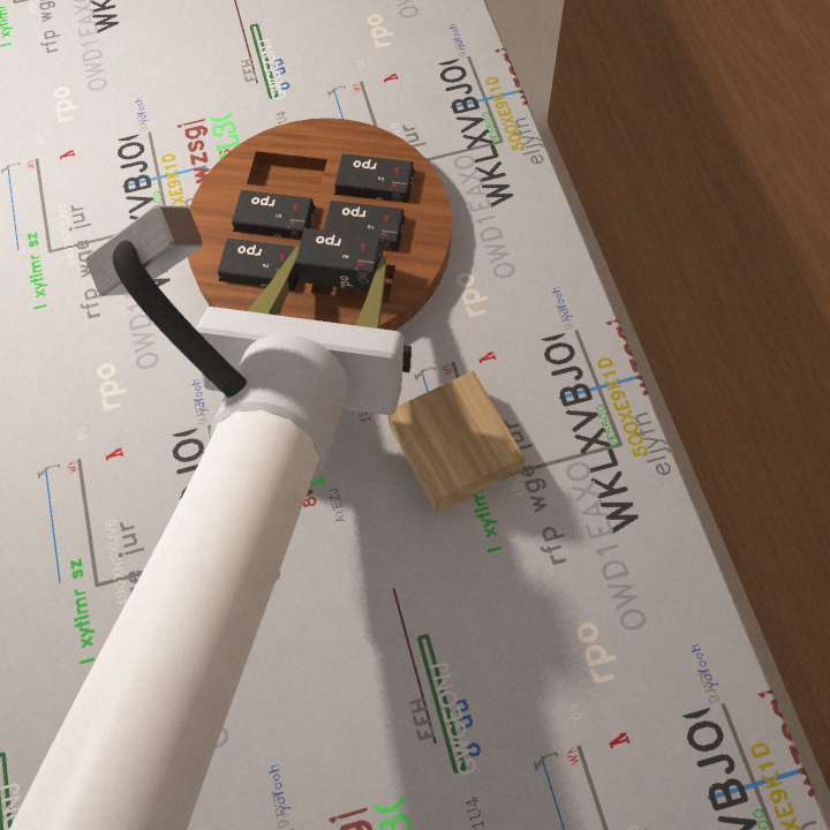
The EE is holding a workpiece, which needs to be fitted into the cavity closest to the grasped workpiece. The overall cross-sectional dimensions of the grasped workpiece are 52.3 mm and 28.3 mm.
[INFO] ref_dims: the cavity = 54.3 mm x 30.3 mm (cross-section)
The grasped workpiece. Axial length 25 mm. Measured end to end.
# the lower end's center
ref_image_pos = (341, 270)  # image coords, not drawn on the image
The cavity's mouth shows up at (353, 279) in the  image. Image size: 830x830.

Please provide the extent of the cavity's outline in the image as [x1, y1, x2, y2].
[310, 256, 395, 302]

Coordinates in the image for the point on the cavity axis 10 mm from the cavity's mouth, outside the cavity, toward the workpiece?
(352, 271)

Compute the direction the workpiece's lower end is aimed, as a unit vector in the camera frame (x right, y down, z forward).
[0.04, 0.40, 0.91]

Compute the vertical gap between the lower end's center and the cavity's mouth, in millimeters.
9.6 mm

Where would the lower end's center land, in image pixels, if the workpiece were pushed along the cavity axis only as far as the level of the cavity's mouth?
(343, 277)

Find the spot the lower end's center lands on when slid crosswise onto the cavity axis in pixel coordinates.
(352, 271)

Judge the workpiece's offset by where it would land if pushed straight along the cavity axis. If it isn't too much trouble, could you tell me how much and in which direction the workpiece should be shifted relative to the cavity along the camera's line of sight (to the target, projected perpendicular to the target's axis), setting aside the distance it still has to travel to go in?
2.5 mm toward the camera

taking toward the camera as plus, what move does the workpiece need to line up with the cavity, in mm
+2.5 mm

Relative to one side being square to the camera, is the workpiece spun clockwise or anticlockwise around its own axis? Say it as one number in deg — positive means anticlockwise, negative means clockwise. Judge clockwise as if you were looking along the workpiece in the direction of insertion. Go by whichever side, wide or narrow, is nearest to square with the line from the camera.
-20

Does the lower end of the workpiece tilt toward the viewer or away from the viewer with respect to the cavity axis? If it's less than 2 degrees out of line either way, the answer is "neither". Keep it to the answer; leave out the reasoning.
neither
